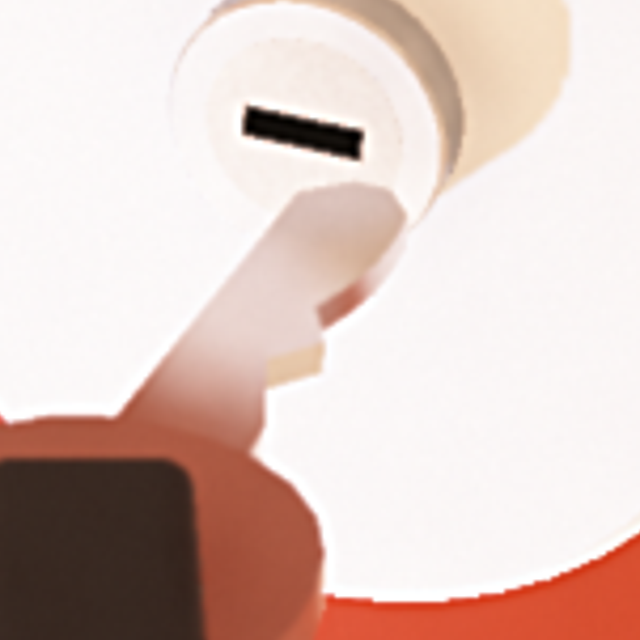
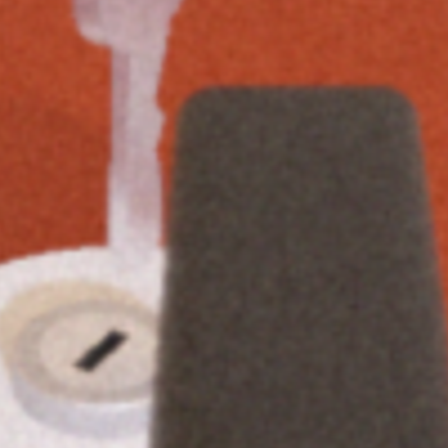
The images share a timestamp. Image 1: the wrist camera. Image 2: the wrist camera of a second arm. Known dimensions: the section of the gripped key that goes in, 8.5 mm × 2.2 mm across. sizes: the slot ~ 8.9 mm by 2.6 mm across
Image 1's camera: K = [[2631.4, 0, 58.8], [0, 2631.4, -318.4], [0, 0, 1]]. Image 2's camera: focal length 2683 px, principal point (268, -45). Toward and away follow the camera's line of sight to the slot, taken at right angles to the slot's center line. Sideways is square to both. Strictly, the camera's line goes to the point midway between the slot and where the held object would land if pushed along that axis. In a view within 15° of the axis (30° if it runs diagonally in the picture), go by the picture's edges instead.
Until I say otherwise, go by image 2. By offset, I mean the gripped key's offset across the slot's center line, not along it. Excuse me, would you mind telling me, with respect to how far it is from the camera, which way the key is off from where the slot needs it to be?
Too far from the camera

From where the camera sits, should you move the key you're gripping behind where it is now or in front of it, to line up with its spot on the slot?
In front

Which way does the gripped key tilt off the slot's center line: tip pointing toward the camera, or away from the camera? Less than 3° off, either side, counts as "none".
none

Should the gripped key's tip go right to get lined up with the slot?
No

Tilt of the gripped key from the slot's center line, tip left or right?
Right

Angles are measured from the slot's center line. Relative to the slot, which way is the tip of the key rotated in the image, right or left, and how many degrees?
Right, 3 degrees
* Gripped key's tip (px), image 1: (372, 199)
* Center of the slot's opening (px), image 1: (302, 132)
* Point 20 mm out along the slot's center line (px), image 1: (205, 272)
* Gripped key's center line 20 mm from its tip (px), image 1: (264, 342)
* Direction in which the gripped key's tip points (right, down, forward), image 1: [0.43, -0.26, 0.87]
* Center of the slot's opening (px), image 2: (101, 351)
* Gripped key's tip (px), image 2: (136, 271)
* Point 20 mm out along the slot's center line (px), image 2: (111, 210)
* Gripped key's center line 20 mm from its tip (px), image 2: (138, 130)
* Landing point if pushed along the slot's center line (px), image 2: (132, 319)
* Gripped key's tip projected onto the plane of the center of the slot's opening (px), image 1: (401, 151)

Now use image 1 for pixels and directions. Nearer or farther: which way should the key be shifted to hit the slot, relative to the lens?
Farther

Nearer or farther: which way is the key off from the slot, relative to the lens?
Nearer
